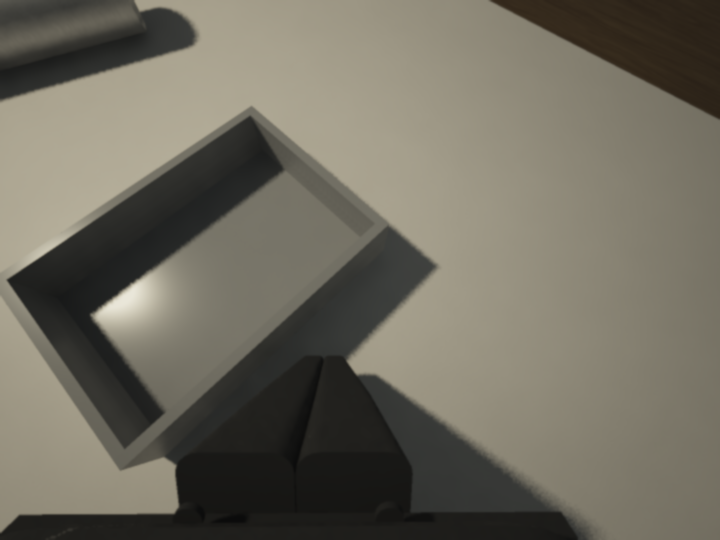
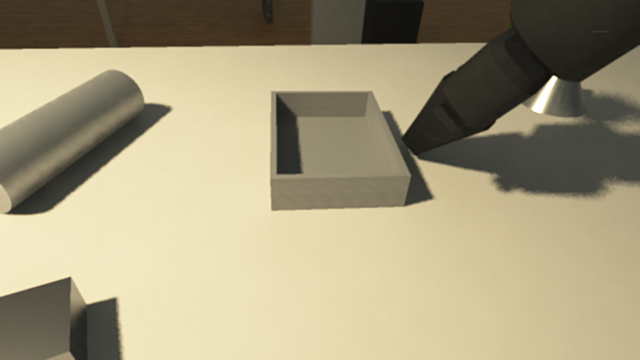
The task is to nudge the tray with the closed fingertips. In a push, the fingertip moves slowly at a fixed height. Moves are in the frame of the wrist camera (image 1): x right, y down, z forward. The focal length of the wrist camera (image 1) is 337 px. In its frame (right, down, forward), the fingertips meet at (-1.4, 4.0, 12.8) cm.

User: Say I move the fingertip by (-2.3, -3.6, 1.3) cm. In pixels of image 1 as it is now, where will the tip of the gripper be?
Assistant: (272, 280)

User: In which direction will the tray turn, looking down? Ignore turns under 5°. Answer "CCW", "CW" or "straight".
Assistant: CCW
